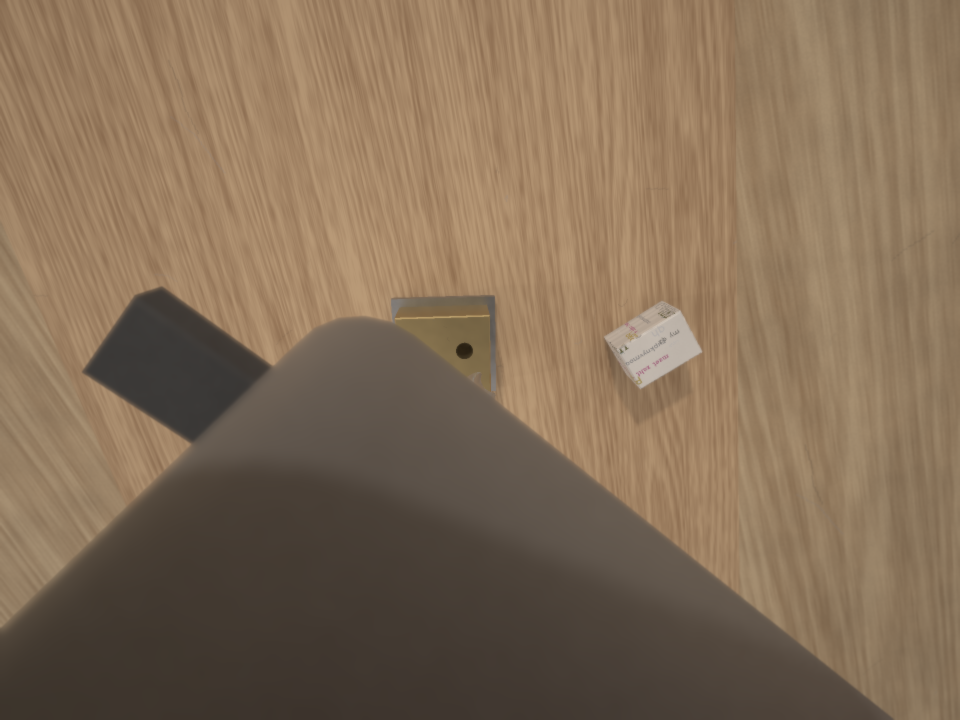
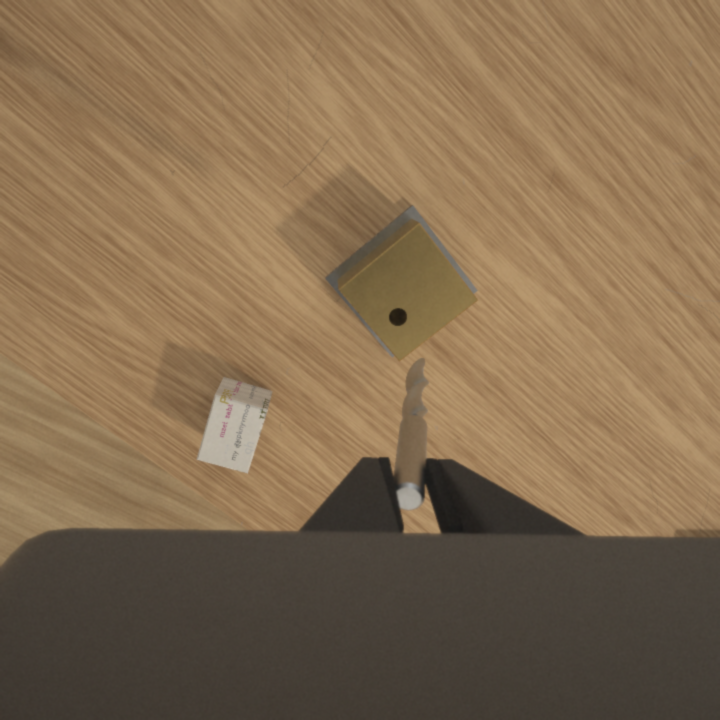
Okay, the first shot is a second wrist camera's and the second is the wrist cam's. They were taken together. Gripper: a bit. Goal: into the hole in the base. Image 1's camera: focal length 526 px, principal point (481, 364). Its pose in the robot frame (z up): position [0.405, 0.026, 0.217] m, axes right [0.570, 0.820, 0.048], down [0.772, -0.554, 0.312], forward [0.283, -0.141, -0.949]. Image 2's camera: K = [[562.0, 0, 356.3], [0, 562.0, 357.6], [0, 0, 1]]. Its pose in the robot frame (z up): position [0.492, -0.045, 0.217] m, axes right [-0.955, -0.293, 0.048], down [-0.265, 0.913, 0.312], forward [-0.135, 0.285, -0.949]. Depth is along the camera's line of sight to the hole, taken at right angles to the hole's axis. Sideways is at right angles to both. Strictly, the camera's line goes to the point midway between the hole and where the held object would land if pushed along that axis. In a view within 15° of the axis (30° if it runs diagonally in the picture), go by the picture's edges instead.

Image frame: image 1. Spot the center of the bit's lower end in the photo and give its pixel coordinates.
(472, 378)

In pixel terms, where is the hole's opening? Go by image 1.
(464, 350)

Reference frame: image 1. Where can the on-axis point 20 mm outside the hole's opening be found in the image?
(465, 367)

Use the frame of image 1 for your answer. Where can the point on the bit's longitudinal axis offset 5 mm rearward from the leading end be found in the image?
(476, 384)

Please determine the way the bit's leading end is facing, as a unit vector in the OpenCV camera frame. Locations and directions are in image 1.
[-0.24, -0.34, 0.91]

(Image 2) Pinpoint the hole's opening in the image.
(398, 317)

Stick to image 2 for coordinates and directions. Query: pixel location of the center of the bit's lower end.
(418, 366)

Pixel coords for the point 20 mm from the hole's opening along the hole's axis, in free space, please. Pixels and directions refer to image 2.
(405, 332)

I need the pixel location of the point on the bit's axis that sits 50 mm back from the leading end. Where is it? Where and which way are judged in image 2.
(410, 465)

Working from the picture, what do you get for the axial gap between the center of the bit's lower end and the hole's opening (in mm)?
42 mm

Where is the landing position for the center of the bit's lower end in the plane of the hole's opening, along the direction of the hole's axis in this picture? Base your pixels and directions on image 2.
(400, 328)

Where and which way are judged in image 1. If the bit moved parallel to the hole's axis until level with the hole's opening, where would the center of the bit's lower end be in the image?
(469, 341)

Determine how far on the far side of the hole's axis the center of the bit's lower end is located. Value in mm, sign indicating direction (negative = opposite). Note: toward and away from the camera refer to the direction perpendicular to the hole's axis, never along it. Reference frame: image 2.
4

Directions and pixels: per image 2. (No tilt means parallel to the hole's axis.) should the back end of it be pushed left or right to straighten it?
right
